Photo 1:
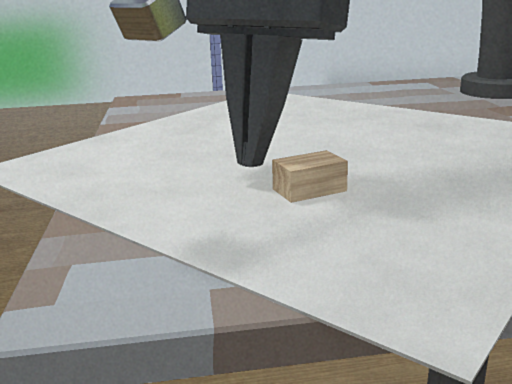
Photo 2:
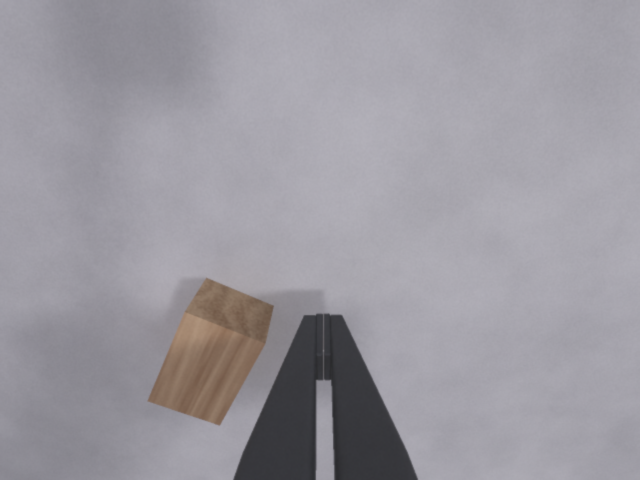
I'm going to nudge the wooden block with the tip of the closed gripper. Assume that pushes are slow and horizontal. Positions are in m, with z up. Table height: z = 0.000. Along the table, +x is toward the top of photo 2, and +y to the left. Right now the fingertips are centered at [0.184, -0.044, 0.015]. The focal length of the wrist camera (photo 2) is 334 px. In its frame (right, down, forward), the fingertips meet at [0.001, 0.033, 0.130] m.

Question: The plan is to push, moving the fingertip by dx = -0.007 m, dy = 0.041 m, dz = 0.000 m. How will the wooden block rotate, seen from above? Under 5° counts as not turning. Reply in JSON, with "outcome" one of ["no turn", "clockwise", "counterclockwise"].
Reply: {"outcome": "counterclockwise"}

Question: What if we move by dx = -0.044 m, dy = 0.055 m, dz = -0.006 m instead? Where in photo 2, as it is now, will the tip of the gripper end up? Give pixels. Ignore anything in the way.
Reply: [203, 396]
